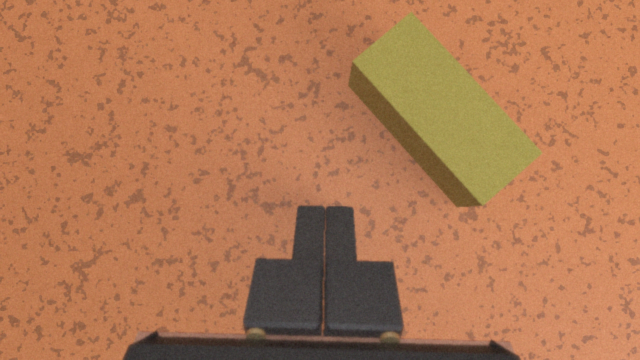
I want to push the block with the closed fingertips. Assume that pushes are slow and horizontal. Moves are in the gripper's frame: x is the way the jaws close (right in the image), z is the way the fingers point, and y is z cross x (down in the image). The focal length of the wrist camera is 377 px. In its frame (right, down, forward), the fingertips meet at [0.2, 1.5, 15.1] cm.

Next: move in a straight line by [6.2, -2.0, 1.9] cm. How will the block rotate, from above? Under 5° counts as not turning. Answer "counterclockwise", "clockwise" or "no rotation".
counterclockwise
